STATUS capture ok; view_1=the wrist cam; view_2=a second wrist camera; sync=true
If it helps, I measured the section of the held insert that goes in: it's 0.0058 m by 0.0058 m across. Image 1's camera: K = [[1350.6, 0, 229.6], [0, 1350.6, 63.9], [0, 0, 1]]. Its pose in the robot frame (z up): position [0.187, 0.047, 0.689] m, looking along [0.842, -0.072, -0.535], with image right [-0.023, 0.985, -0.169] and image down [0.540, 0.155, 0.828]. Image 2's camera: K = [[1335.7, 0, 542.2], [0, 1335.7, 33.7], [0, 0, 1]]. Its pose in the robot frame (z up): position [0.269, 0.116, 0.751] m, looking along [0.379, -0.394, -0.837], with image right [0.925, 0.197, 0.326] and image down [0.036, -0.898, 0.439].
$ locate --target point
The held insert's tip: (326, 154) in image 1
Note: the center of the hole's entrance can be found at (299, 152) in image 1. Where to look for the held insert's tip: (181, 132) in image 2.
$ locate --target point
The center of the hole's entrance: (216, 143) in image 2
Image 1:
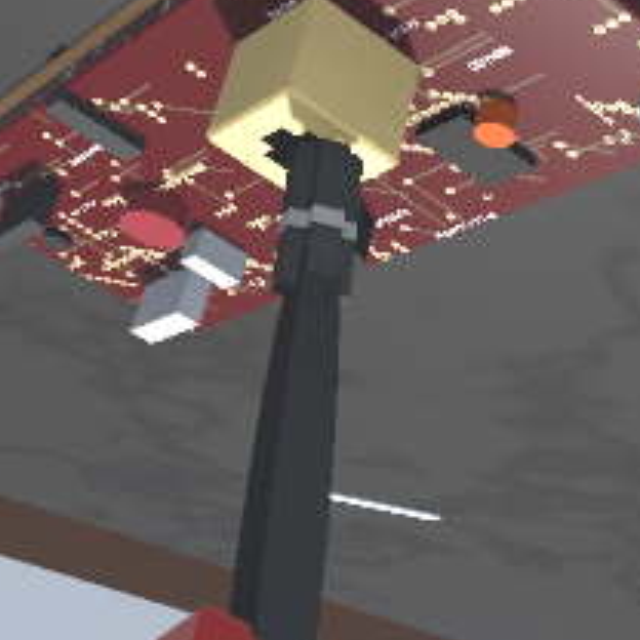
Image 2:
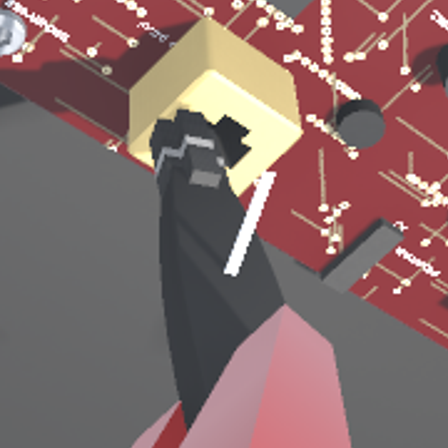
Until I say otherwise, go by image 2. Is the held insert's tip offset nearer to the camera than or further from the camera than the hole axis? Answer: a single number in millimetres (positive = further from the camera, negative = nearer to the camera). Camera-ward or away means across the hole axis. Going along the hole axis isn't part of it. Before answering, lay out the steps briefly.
Image 2: tip at (181, 132), hole at (216, 143)
Image 1: tip at (326, 154), hole at (299, 152)
Let g be the gap along the axis, d the offset away from image 2's camera, and s the offset to the right in image 2
s ≈ -3.4 mm
In image 2 it looks -1.4 mm out along the axis: 0.59 g + 0.81 d + 0.02 s = -1.4
In image 1 it looks -0.5 mm out along the axis: 0.84 g + 0.12 d + 0.53 s = -0.5
Solving: g = 2.0 mm, d = -3.1 mm
Answer: -3.1
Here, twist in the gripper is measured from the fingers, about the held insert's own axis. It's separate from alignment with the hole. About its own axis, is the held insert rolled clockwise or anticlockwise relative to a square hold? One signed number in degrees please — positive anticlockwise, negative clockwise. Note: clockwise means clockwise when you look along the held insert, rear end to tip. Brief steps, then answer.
Across its tip, its midline runs from (155, 127) to (206, 137)
Square in the fingers, that would run from (160, 119) to (201, 145)
So it's rolled about 22° anticlockwise
Answer: 22
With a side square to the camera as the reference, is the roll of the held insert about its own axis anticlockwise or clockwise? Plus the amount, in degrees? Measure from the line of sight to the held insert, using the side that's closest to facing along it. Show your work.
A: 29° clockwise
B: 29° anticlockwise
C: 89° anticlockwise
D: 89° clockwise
Across its tip, its midline runs from (155, 127) to (206, 137)
Square to the camera, that would run from (154, 139) to (207, 126)
So it's rolled about 29° clockwise
Answer: A
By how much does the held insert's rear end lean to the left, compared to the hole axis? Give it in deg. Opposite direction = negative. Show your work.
Tip at (181, 132)
30 mm back along its center line: (225, 311)
If it were straight, that would be at (189, 350)
The difference has a component of 38.3 px to the right
At about 12.95 px/mm, that's 38.3 / 12.95 = 3.0 mm
Its rear end leans asin(3.0 / 30) = 6° that way, so its tip points to the left
Answer: -6
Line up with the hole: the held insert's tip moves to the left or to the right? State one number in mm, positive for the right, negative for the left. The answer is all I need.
3.4
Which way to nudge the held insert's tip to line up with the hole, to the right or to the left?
right
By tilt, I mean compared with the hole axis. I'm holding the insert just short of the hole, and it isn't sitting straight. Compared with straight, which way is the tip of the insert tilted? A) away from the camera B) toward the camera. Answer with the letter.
A
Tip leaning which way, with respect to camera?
Away from the camera.
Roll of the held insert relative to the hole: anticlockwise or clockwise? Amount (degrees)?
22° anticlockwise
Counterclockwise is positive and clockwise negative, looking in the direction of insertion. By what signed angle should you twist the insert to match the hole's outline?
-22°
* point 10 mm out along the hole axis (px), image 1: (271, 250)
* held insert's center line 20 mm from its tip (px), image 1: (299, 384)
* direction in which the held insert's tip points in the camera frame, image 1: [0.14, -0.84, 0.52]
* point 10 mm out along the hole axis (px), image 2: (221, 205)
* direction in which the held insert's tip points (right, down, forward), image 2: [-0.35, -0.41, 0.84]
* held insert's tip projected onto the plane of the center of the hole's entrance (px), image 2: (180, 121)
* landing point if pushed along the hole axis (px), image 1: (331, 135)
